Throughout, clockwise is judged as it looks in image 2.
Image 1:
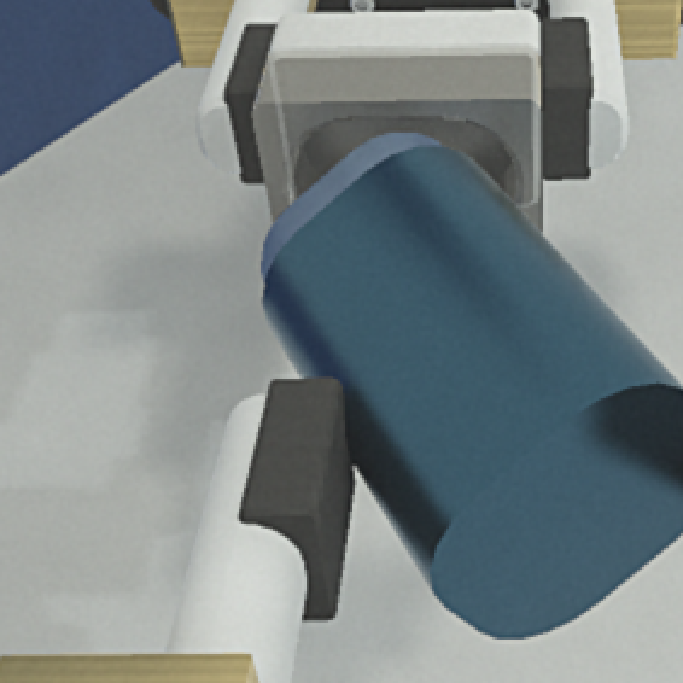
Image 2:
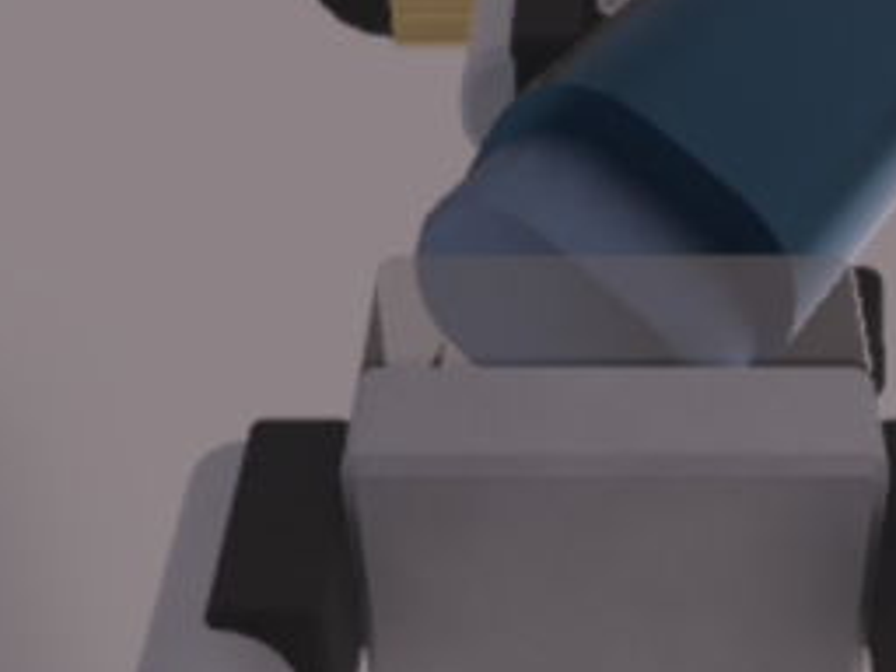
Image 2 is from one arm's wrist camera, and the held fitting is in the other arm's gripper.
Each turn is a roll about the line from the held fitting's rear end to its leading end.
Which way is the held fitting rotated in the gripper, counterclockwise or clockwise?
Clockwise
